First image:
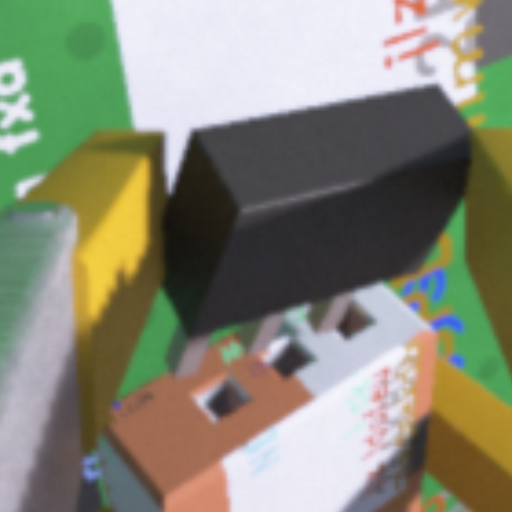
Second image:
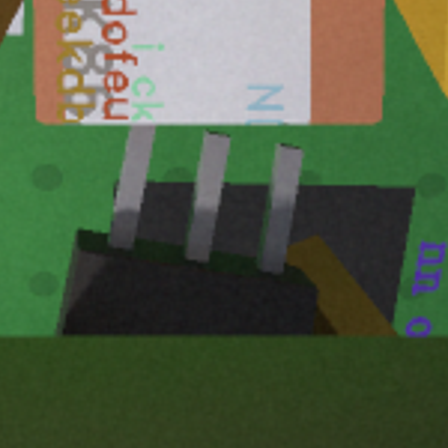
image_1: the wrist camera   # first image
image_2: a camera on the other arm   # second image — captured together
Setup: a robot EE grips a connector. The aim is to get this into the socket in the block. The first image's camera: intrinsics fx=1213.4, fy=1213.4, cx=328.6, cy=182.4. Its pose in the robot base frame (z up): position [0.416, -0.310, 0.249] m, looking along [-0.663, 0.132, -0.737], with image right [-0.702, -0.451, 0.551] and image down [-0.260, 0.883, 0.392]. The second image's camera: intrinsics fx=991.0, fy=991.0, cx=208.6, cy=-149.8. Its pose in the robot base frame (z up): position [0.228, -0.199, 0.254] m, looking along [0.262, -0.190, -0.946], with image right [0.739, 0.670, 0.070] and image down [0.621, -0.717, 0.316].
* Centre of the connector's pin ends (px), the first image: (252, 343)
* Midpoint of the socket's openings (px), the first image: (286, 356)
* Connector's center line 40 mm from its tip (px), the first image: (335, 168)
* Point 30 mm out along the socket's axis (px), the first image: (282, 217)
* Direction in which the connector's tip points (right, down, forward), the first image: [-0.30, 0.64, 0.71]
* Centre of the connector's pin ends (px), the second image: (218, 133)
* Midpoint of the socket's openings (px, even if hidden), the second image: (185, 103)
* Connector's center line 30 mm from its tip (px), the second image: (181, 330)
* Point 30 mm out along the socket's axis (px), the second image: (186, 285)
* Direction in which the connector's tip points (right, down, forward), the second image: [0.19, -0.97, 0.15]
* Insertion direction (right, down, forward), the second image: [0.00, -1.00, -0.09]
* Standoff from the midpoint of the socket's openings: 5.5 mm
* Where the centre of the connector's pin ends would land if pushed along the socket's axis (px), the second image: (218, 99)
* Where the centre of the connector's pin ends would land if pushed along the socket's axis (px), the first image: (253, 366)
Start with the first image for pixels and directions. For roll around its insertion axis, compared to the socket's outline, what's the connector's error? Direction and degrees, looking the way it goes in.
Clockwise 8°
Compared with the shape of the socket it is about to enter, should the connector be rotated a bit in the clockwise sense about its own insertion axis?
No
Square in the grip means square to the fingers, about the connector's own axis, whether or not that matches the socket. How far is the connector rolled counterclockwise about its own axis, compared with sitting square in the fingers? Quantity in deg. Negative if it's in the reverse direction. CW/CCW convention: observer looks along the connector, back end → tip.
29
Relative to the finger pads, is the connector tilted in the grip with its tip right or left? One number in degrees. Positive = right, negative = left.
-17
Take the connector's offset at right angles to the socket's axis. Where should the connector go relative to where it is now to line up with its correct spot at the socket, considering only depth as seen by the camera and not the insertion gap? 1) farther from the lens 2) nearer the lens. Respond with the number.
1
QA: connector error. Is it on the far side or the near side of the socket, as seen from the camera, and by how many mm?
Near side, 1.6 mm
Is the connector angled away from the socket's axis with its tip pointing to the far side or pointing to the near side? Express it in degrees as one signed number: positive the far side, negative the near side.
6
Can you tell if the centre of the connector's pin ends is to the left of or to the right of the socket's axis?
Left
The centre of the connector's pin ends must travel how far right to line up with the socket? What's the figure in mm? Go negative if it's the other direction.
5.0
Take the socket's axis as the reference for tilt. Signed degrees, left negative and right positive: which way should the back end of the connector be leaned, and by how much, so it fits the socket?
-17°
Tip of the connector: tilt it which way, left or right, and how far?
17° to the right
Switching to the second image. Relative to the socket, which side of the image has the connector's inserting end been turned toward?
Right
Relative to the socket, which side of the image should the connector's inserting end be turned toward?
Left
